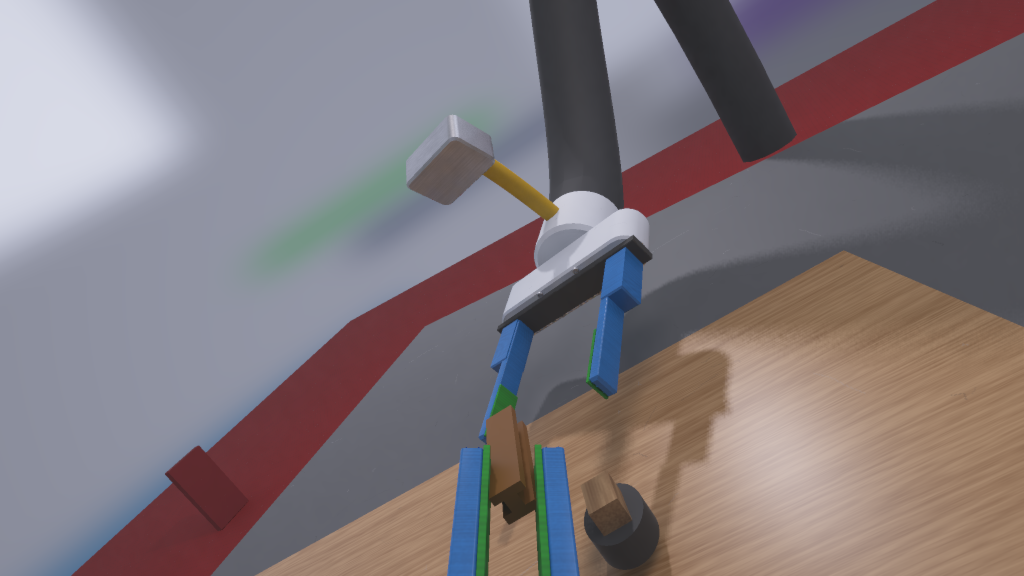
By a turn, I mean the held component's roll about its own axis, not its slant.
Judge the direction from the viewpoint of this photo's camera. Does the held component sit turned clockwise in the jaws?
No
